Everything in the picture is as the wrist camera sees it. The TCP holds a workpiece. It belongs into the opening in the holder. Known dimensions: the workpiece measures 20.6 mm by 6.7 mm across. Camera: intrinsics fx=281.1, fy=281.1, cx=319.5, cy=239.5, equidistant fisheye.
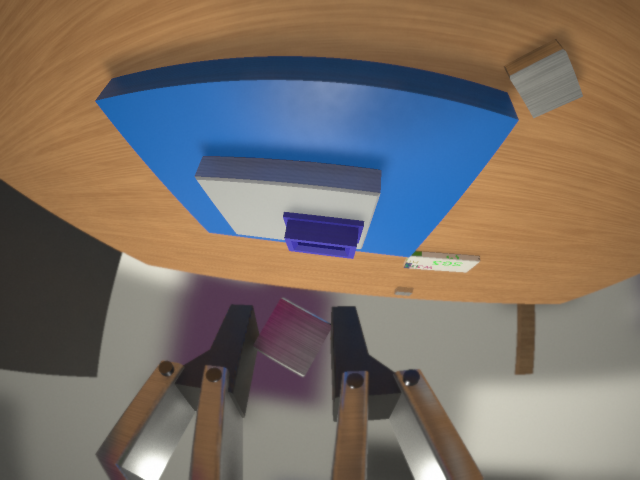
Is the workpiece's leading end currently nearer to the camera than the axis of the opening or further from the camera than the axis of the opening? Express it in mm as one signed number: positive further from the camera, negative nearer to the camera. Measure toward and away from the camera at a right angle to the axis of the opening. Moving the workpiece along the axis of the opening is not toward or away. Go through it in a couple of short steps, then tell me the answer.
Leading end at [307, 311], opening at [320, 249]
Gap along the axis ≈ 30.8 mm
Pushed straight in, it lands at [319, 233]
Its miss has a component of 15.7 px nearer to the camera
Scale that way ≈ 0.82 px/mm
Offset = 15.7 / 0.82 = 19.1 mm
So: -19.1

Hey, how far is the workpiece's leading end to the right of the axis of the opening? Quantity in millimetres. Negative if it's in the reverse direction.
-1.5

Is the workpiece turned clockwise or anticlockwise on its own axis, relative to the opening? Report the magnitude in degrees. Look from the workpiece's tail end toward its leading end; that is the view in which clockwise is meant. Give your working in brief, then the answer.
Across its leading end, its midline runs from [284, 298] to [331, 324]
Matched to the opening, that would run from [284, 299] to [331, 324]
So it's rolled about 1° clockwise
So: clockwise, 1°

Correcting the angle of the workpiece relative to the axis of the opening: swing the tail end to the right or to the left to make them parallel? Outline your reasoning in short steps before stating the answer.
Leading end at [307, 311]
20 mm back along its center line: [280, 359]
If it were straight, that would be at [299, 366]
The difference has a component of 20.1 px to the left
At about 2.85 px/mm, that's 20.1 / 2.85 = 7.1 mm
Its tail end leans asin(7.1 / 20) = 21° that way, so its leading end points to the right
So: right

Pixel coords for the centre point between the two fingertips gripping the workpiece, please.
[293, 323]

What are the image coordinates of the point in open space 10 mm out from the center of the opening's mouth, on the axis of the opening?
[317, 270]

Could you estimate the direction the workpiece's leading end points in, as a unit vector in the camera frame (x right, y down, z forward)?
[0.48, -0.81, 0.33]
